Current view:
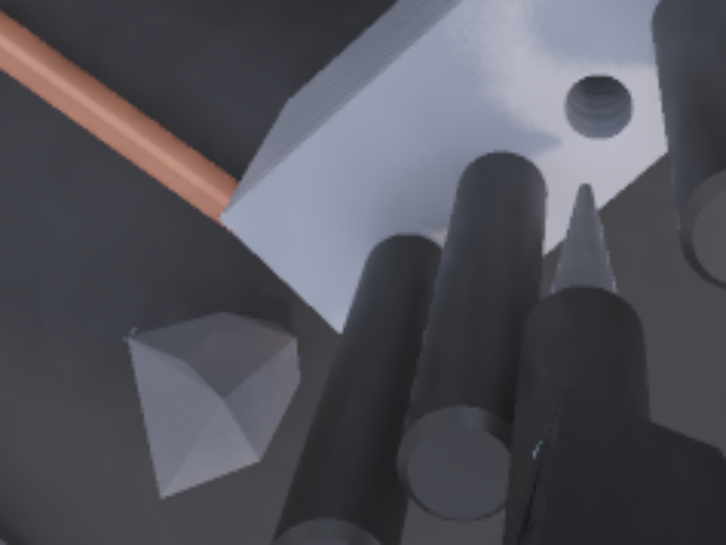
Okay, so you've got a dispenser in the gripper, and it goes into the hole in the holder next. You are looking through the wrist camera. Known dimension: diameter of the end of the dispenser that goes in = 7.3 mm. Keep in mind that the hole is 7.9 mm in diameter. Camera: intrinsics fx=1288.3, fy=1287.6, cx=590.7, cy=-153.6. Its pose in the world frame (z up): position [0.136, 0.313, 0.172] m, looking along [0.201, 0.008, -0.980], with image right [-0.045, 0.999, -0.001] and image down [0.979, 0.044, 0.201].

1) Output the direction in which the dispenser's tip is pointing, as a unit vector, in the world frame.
[0.00, 0.00, -1.00]
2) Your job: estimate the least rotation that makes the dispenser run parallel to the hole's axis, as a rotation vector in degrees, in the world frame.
[0, 0, 0]
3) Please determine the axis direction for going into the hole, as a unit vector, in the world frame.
[0.00, 0.00, -1.00]
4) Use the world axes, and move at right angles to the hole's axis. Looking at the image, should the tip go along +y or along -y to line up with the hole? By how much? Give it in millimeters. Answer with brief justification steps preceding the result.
Move right ≈ 1.5 mm, along [-0.04, 1.00, 0.00]
Move to the far side ≈ -4.1 mm, along [1.00, 0.04, 0.00]
y: 1.5 × 1.0 + -4.1 × 0.04 = 1.3 mm
=> 1.3 mm +y
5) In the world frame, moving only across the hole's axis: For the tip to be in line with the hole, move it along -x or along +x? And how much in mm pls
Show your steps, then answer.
Move right ≈ 1.5 mm, along [-0.04, 1.00, 0.00]
Move to the far side ≈ -4.1 mm, along [1.00, 0.04, 0.00]
x: 1.5 × -0.04 + -4.1 × 1.0 = -4.2 mm
=> 4.2 mm -x
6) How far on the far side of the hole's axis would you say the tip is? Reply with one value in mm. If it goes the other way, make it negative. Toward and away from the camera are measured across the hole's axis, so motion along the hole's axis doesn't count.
4.1
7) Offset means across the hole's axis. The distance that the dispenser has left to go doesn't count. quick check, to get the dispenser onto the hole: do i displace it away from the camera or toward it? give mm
toward the camera, 4.1 mm
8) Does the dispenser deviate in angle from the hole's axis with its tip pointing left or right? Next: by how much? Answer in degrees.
0 degrees
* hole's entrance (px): [598, 107]
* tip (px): [585, 189]
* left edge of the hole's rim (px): [564, 107]
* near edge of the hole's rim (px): [598, 74]
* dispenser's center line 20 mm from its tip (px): [584, 292]
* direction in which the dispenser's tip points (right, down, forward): [0.00, -0.20, 0.98]
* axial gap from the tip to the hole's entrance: 12.0 mm
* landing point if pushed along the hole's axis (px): [585, 141]
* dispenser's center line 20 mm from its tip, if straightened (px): [584, 292]
